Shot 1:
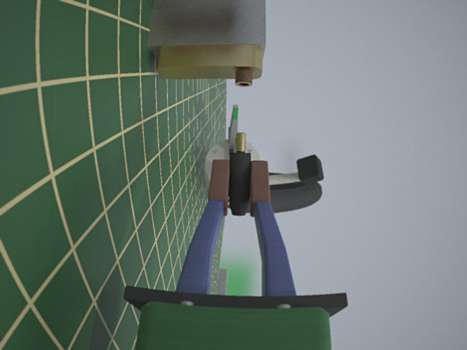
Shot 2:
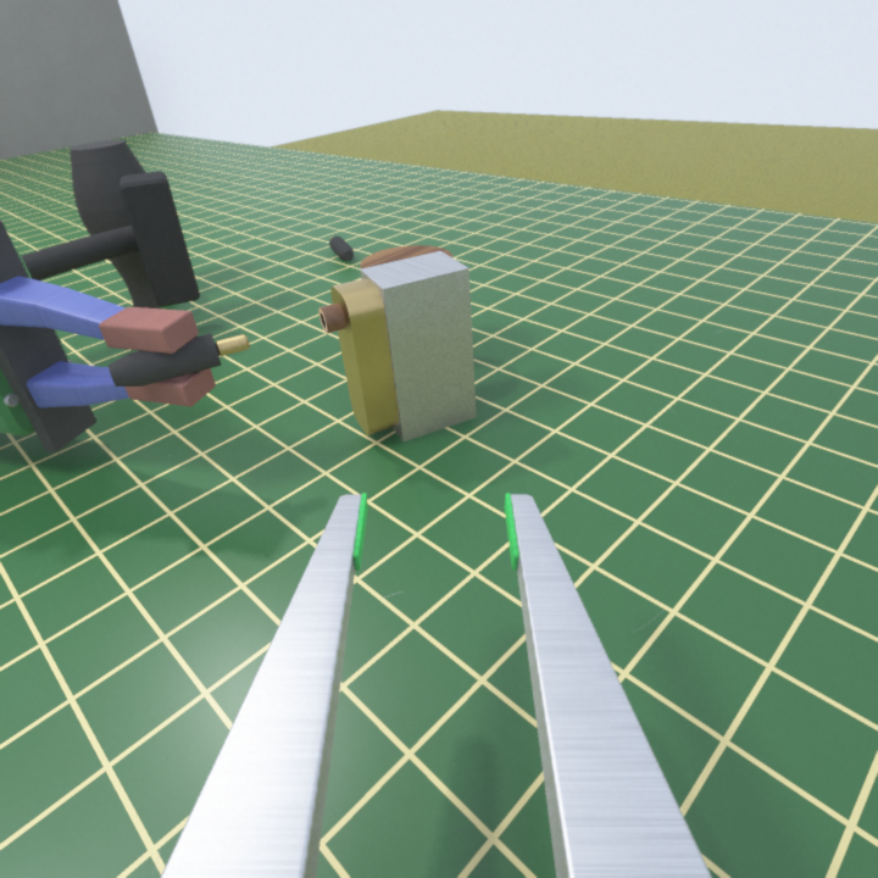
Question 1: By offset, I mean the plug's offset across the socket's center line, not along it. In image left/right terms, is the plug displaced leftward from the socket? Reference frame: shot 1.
Yes
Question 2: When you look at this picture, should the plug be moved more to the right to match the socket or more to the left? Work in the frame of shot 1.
right
